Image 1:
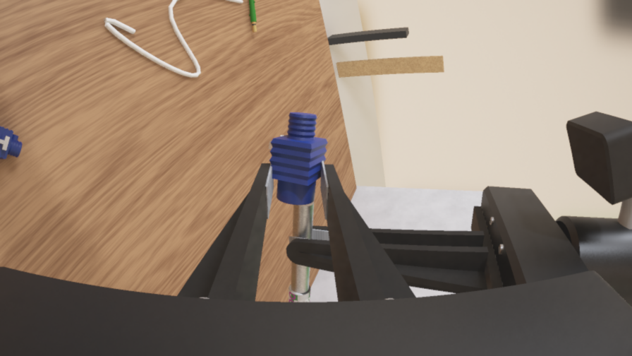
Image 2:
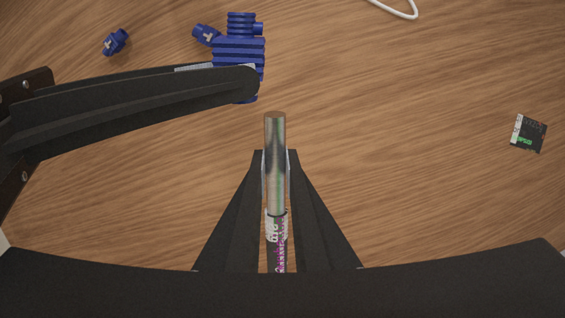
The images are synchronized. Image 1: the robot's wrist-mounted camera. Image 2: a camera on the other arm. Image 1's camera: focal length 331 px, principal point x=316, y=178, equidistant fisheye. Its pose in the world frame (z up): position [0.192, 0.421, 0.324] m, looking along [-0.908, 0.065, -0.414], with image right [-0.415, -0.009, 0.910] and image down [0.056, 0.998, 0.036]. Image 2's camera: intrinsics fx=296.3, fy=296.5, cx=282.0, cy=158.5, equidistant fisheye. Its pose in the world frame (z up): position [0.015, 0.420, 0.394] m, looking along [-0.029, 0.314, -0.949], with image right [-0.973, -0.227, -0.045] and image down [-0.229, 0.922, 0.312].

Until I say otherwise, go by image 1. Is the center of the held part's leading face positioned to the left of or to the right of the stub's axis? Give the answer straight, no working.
Left
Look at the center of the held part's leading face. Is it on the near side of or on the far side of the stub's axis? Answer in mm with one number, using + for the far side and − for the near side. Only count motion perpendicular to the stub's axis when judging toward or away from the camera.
-18.2
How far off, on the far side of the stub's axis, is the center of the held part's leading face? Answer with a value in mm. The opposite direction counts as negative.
-18.2
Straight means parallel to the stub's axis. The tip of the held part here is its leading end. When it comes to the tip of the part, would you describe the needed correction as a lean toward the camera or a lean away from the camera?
Away
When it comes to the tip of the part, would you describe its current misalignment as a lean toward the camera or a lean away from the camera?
Toward
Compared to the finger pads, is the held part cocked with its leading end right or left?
Left
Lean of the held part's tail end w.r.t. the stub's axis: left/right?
Right
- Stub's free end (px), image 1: x=303, y=202
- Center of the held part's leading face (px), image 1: x=295, y=198
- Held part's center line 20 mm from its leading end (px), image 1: x=298, y=161
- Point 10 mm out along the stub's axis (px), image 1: x=304, y=186
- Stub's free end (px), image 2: x=274, y=114
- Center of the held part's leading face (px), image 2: x=238, y=98
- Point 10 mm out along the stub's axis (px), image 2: x=274, y=96
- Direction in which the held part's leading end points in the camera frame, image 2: [-0.07, 0.88, 0.47]
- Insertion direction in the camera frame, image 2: [0.00, 0.89, 0.46]
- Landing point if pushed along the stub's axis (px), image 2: x=239, y=116
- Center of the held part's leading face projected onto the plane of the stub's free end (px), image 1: x=294, y=215
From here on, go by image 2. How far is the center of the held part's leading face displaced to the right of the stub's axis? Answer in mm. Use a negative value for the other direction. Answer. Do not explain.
-18.8
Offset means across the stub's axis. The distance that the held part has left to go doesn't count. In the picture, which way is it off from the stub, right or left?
left
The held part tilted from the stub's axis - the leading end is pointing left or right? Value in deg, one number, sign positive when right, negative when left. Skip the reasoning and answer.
-4
